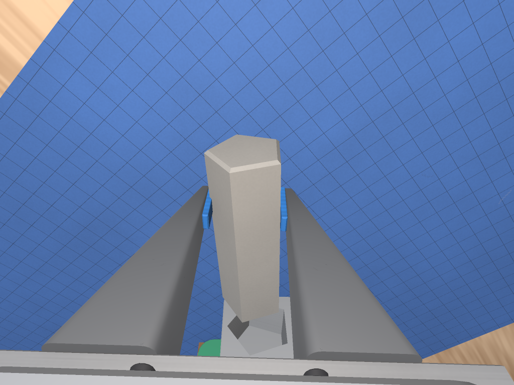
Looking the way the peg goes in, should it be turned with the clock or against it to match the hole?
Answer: Against it

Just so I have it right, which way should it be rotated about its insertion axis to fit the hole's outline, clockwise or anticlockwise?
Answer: Anticlockwise

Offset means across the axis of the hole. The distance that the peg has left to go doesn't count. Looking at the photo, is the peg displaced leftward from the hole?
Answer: Yes

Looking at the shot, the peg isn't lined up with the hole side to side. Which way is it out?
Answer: Left

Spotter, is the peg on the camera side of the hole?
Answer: No

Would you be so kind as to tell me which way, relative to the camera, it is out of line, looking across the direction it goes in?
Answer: Away from the camera

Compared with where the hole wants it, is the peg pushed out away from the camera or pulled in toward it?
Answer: Pushed out

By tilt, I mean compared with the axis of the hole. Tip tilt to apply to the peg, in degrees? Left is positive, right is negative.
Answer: +3°

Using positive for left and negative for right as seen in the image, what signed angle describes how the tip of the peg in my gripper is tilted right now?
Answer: -3°

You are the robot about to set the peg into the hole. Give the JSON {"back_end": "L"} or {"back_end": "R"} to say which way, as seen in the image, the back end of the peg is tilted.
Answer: {"back_end": "L"}
